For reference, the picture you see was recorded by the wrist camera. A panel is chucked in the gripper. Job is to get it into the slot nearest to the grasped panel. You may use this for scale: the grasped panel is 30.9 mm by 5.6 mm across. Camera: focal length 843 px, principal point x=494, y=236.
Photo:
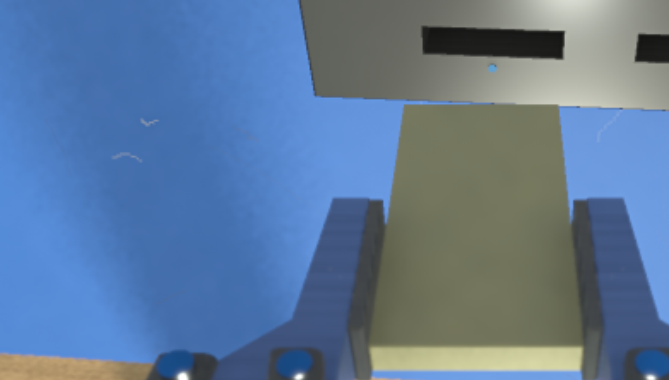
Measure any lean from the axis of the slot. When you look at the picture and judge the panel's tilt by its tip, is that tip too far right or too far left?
The tip is too far left.

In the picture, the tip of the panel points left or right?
left
